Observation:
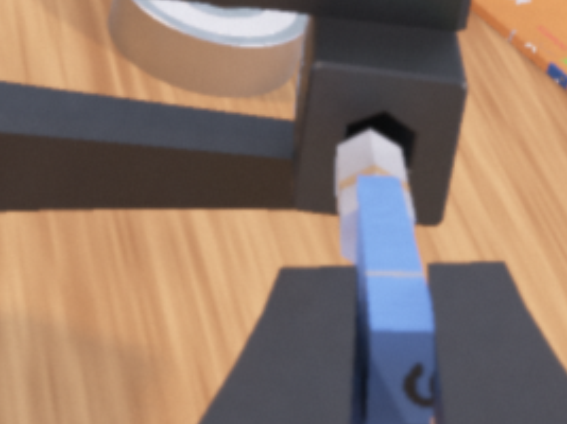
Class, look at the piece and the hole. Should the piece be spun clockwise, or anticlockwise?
clockwise
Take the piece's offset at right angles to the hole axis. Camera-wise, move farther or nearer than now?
Farther
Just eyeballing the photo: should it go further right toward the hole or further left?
It should go further right.
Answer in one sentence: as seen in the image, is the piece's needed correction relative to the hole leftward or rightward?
Its needed correction is rightward.
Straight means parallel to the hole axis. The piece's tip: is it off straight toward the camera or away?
Away, by 10.3°.
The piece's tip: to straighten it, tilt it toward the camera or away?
Toward, by 10.3°.
